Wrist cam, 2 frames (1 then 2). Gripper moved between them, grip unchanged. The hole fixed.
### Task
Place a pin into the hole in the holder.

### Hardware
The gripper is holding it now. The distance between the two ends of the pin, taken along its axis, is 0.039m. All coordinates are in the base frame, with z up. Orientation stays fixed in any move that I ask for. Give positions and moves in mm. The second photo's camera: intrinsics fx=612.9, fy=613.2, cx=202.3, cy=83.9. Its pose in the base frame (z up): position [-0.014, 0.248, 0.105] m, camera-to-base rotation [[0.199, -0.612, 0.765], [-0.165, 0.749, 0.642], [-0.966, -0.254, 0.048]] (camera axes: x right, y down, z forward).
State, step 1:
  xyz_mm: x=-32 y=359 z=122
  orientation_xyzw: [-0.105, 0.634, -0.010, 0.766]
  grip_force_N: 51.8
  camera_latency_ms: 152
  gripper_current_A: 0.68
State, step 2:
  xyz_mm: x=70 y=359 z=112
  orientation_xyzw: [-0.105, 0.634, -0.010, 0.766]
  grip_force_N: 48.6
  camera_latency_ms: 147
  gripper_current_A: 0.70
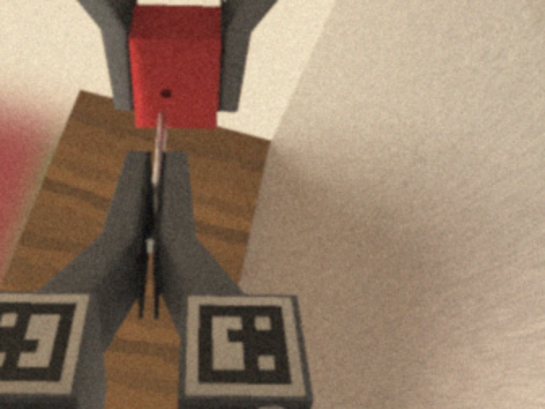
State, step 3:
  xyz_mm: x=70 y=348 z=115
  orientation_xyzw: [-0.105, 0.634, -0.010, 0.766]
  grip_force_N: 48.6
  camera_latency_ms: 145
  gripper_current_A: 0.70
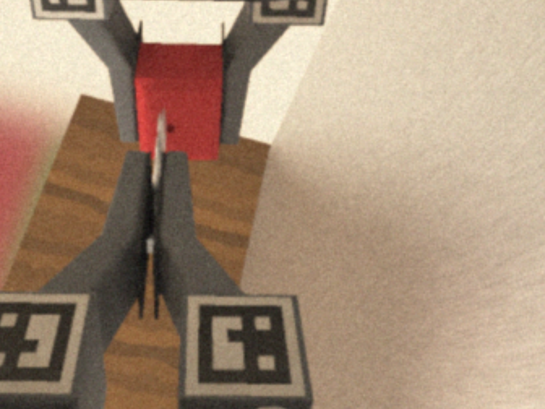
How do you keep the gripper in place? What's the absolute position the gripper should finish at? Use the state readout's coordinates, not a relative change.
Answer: x=70 y=348 z=115
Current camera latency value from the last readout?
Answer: 145 ms
